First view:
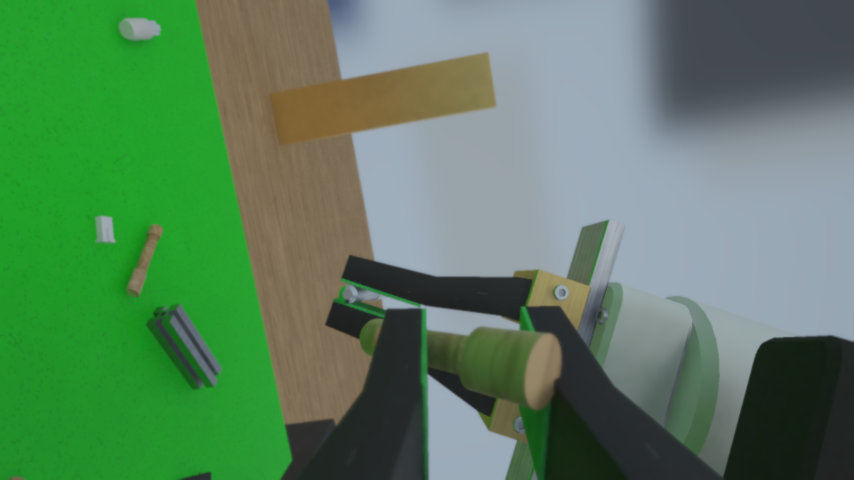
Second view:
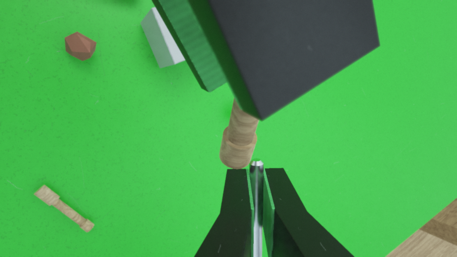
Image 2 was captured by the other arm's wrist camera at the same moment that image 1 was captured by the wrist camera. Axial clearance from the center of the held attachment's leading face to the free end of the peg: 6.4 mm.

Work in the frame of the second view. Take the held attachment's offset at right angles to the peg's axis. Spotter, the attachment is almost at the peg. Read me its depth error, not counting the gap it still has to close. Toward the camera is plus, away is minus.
+12.5 mm
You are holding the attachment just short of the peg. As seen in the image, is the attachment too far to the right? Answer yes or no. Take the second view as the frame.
No
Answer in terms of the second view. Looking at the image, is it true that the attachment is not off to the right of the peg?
Yes
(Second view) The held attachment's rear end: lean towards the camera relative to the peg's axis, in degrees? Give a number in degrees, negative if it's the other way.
28
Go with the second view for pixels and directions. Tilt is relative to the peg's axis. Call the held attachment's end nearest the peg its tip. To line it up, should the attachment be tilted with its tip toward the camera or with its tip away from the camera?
Tilt it 28° with its tip toward the camera.
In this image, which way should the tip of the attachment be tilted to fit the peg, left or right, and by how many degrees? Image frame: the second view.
Right, 11 degrees
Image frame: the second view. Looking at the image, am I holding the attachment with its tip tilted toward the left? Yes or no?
Yes
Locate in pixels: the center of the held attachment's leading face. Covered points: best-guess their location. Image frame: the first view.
x=376, y=337
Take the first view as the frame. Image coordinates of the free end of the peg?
x=347, y=294
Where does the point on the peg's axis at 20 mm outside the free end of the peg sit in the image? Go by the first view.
x=334, y=295
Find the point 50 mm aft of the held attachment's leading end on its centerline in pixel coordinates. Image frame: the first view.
x=490, y=360
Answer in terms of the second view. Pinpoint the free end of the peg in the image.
x=256, y=159
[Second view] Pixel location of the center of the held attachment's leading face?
x=234, y=156
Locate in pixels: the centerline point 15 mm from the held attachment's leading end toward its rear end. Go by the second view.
x=243, y=122
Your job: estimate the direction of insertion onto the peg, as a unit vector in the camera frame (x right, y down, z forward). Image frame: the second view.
[0.02, 0.96, 0.28]
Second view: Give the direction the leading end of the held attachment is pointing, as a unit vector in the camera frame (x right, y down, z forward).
[-0.15, 0.70, 0.70]
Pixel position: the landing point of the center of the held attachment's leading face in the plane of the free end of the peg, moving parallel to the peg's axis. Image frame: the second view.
x=235, y=175
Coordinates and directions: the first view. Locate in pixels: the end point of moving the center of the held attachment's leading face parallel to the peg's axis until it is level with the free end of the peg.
x=379, y=335
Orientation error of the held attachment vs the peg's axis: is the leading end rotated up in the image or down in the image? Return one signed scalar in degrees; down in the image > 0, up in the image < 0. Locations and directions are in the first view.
0
